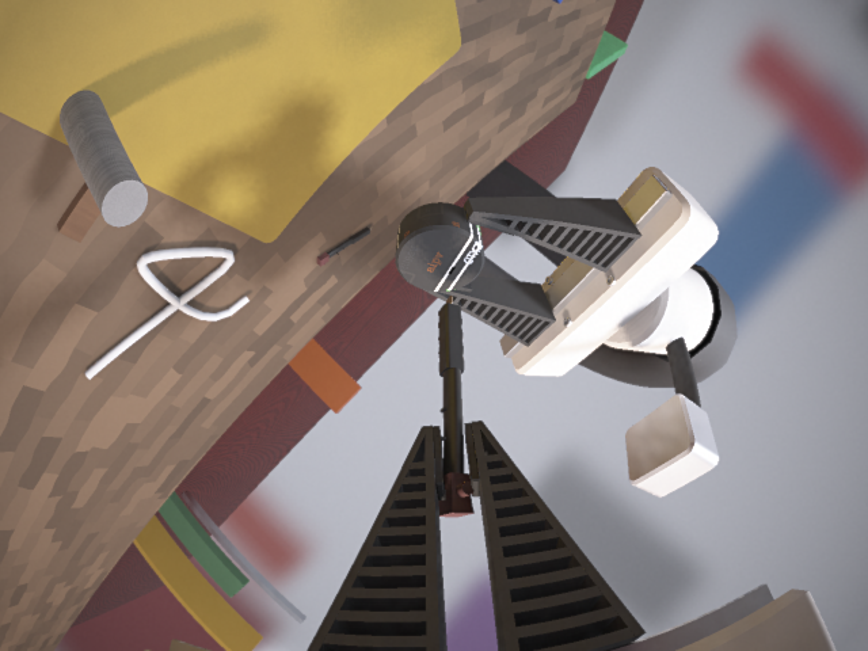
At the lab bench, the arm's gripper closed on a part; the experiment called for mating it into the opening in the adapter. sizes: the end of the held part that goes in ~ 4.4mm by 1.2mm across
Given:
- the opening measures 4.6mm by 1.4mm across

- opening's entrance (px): (451, 270)
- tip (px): (449, 298)
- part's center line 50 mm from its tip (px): (453, 425)
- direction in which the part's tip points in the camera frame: [0.00, -0.82, 0.57]
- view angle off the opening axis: 43.3°
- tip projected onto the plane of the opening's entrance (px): (448, 277)
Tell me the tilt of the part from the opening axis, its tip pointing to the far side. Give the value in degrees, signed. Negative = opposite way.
-3.4
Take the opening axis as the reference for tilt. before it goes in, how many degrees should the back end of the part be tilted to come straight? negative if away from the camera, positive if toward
+3.4°
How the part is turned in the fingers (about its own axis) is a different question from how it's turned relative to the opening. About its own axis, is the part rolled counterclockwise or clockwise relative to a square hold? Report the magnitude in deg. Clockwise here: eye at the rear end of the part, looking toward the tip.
Can't tell exactly from this view: somewhere between 41.0° clockwise and 2.0° clockwise. I'd look again from closer, or from another side.
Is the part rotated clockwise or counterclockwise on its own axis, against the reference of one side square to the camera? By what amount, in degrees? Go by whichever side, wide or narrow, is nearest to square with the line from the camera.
Hard to tell from this view: somewhere between 61.0° clockwise and 22.0° clockwise. A closer look or another angle would help.
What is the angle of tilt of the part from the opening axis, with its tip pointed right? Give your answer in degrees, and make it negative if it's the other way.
0.9
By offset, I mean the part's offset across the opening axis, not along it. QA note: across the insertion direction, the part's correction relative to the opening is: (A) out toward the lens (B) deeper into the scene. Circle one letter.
A
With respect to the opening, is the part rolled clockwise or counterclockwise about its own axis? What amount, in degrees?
Unclear from this view: probably between 11.0° clockwise and 28.0° counterclockwise. I'd look again from closer, or from another side.
